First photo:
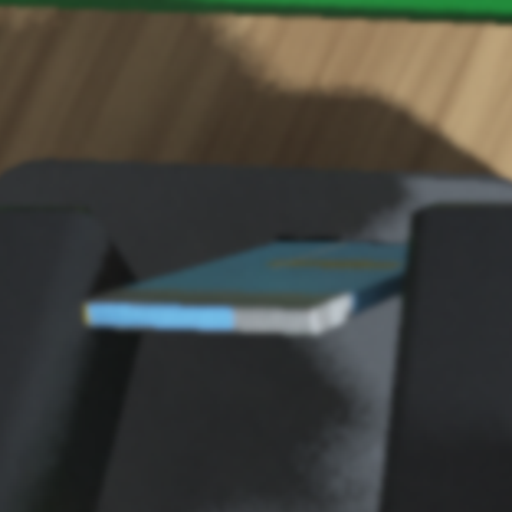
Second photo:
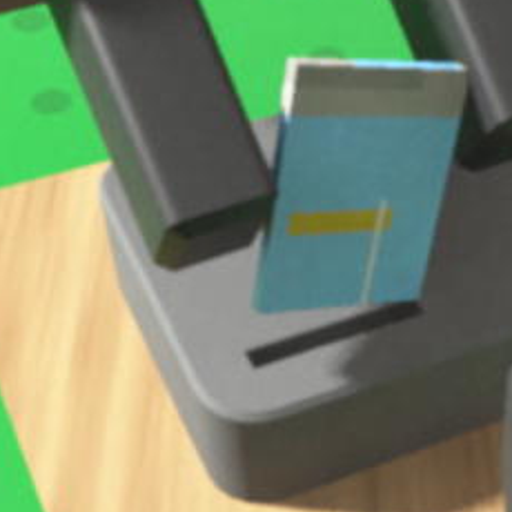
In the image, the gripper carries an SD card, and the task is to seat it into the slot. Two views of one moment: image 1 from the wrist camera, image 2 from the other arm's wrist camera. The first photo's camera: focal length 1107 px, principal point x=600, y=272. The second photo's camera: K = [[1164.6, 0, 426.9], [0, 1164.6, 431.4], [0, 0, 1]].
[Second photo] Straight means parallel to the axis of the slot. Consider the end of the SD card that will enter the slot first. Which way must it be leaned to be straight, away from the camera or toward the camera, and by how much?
Away from the camera, 18.5°
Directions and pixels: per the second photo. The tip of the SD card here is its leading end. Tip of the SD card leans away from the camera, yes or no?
No
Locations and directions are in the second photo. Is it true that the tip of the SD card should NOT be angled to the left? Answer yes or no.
yes
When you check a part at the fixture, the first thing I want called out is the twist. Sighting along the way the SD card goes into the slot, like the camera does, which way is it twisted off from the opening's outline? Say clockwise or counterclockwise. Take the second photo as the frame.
counterclockwise
